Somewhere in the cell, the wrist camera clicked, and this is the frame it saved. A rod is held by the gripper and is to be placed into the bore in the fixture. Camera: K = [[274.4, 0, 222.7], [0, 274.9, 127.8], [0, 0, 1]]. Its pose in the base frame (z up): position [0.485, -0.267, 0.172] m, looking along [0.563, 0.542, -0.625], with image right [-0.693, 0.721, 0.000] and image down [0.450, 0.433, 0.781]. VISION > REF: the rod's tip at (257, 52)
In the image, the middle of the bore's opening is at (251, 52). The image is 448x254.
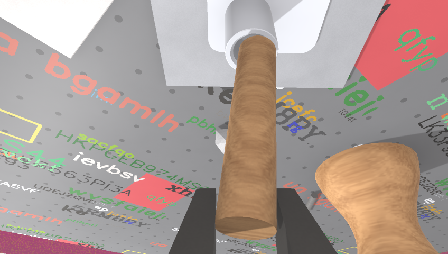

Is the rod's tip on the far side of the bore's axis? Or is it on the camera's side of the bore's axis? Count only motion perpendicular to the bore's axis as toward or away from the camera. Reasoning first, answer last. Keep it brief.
Tip at (257, 52), bore at (251, 52)
Gap along the axis ≈ 4.7 mm
Pushed straight in, it lands at (256, 46)
Its miss has a component of 5.1 px towards the camera
Scale that way ≈ 1.52 px/mm
Offset = 5.1 / 1.52 = 3.4 mm
So: camera's side
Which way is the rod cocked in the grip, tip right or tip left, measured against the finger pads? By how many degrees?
right, 7°
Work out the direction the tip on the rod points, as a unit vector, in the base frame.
[-0.07, 0.09, -0.99]
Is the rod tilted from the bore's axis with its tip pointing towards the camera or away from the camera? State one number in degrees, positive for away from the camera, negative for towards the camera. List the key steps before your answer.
If it were straight, the rod would be seen about 36° from end-on
It's seen about 35° from end-on
Its rear end leans 36 - 35 = 1° towards the camera, so its tip points away from the camera
So: +1
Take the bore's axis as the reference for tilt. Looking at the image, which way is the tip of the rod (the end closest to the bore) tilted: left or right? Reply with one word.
right
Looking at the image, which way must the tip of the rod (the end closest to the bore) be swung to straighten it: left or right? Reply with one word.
left
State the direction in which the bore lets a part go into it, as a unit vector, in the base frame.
[0.00, 0.00, -1.00]
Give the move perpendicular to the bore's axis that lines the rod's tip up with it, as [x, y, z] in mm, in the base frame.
[4.4, 1.0, 0.0]
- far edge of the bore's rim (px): (253, 67)
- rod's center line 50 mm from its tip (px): (252, 122)
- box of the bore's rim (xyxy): [233, 36, 270, 67]
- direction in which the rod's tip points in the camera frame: [0.12, -0.77, 0.63]
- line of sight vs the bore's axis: 36°
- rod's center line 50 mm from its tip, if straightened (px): (266, 124)
